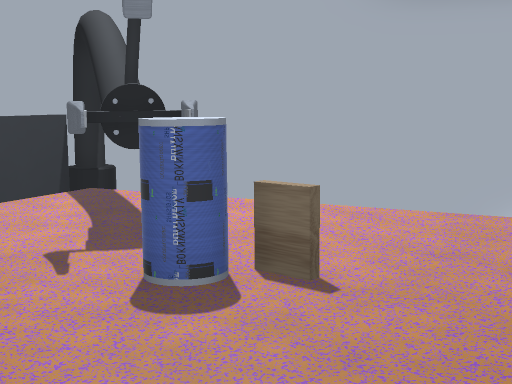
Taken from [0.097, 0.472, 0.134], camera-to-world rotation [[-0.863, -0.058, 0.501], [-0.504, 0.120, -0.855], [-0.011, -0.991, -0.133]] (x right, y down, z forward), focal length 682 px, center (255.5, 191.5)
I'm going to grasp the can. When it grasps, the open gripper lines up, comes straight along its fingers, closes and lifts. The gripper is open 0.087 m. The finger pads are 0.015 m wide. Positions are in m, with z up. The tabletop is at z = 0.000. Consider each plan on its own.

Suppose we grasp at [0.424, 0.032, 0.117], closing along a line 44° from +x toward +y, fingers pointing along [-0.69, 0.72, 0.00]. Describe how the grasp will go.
A finger catches its edge, and pushes it aside.

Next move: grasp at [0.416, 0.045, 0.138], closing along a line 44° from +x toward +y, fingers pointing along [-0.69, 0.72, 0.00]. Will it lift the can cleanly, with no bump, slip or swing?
No.
